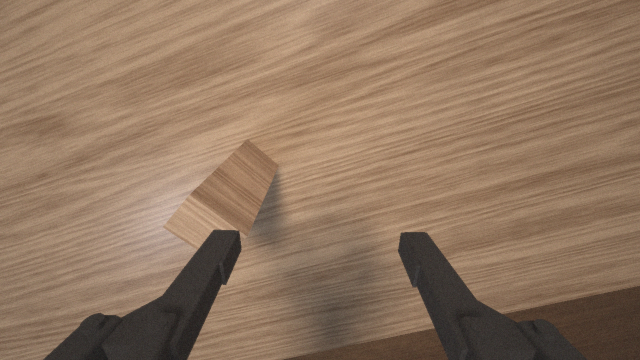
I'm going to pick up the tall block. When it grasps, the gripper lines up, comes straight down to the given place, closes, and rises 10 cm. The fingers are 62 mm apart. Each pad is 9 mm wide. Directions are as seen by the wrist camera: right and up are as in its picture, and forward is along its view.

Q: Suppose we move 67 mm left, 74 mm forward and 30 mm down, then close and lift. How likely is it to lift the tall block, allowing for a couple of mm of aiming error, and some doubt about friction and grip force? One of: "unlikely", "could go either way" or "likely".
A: unlikely

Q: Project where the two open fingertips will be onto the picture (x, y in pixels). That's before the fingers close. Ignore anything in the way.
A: [174, 259] and [266, 261]
